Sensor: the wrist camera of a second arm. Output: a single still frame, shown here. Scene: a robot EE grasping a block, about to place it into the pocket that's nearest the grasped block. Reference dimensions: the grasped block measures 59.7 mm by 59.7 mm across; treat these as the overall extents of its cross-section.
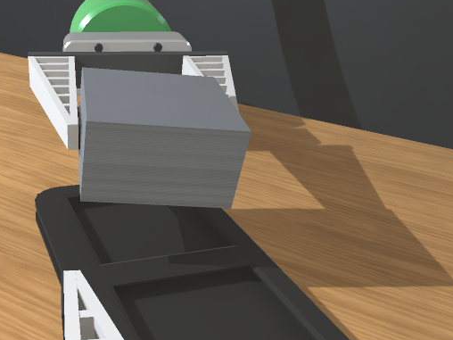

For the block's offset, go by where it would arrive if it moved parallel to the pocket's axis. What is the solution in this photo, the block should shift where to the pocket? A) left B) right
B
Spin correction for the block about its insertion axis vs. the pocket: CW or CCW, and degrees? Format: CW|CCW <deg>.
CCW 13
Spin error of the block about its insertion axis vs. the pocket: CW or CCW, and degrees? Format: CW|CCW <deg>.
CW 13
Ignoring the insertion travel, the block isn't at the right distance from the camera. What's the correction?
Move it farther from the camera.
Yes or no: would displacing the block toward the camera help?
No
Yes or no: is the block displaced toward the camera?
Yes
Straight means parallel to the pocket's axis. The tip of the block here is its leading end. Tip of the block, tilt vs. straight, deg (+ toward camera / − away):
-2°
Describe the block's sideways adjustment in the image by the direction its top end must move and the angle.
Left, 3°
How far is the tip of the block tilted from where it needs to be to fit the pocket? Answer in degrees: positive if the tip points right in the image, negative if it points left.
-3°
